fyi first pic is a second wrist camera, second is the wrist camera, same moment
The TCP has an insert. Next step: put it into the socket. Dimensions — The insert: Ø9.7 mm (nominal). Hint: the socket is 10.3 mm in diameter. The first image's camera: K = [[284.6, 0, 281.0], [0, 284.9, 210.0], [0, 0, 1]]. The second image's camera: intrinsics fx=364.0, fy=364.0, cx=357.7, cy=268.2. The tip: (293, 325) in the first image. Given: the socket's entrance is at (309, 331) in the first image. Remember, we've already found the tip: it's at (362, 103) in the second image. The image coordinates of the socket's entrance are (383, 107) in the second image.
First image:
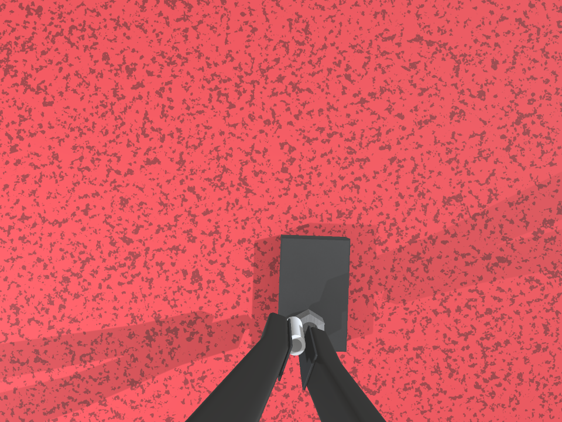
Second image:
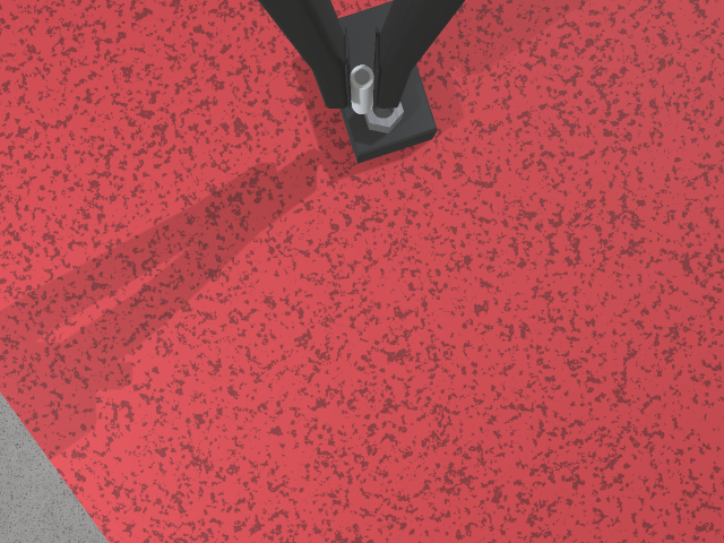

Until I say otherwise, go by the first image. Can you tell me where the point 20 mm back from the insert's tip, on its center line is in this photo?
(295, 341)

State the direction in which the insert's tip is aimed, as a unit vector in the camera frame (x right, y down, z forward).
[0.00, 0.00, 1.00]

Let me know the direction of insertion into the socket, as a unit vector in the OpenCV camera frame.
[0.00, 0.00, 1.00]

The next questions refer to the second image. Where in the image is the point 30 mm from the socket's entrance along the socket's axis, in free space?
(387, 73)

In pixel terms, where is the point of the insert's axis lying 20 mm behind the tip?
(362, 81)

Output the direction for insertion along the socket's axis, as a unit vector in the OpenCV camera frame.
[0.01, 0.00, 1.00]

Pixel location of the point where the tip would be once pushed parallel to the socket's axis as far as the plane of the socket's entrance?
(362, 105)

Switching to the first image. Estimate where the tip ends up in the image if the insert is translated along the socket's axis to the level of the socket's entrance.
(293, 323)
